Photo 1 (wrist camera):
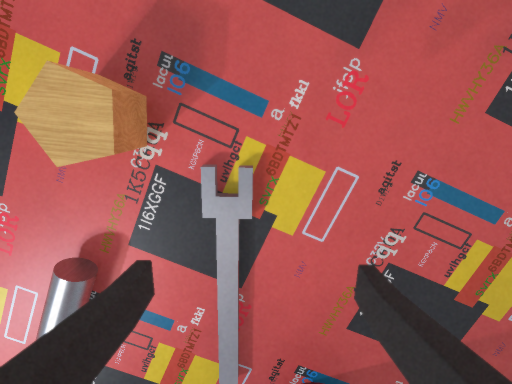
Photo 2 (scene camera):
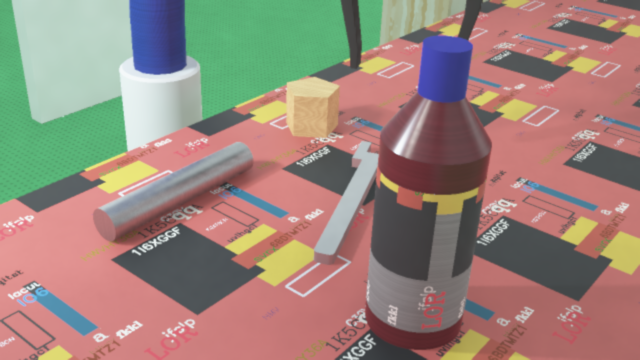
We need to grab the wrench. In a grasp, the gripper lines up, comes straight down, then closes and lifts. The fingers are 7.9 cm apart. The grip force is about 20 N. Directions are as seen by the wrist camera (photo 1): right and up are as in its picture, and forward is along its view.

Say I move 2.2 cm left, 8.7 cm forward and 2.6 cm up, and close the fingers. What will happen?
It's held firmly, and lifts cleanly.

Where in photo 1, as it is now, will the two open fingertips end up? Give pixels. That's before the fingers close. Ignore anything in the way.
(168, 202) and (279, 204)

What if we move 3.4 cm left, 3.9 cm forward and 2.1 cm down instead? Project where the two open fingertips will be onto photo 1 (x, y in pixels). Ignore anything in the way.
(117, 293) and (264, 296)

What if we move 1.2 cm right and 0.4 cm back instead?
(180, 281) and (391, 285)

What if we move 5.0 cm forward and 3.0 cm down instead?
(186, 301) and (323, 304)

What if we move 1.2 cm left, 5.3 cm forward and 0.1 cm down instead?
(166, 251) and (301, 254)

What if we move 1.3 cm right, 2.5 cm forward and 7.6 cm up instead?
(199, 104) and (362, 107)

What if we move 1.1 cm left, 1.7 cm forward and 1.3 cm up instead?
(142, 237) and (317, 240)

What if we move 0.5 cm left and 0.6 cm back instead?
(133, 283) and (348, 287)
